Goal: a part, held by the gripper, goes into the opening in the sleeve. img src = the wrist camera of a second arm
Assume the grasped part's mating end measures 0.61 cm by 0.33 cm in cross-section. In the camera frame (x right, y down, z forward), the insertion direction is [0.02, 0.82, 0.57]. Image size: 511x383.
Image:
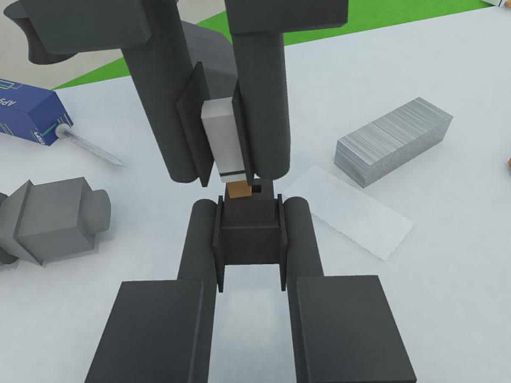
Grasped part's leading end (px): (240,193)
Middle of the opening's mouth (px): (249,188)
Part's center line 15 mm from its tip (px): (231,150)
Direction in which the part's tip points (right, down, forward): [0.13, 0.72, 0.68]
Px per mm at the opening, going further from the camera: 1.9
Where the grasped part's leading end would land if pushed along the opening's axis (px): (240,195)
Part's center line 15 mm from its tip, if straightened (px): (238,145)
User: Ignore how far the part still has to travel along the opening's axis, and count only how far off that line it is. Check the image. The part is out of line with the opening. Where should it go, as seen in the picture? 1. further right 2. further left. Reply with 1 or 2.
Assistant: 1
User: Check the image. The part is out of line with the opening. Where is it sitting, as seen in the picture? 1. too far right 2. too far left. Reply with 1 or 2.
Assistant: 2
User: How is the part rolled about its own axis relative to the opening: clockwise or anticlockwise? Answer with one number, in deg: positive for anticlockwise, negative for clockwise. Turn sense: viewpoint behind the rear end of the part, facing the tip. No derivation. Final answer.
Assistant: 2.3
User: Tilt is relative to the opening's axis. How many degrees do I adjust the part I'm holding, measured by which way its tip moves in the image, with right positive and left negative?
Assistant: -6.3°
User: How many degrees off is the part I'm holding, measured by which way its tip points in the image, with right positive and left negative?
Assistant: 6.3°
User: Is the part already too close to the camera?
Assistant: Yes
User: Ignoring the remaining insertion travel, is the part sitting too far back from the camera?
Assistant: No.
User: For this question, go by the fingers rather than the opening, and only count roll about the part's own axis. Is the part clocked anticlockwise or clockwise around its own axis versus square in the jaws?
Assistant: Anticlockwise
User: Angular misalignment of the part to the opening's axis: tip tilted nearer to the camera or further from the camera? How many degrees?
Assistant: 8.7° further
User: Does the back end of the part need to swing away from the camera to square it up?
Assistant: Yes
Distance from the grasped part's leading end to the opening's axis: 3.8 mm
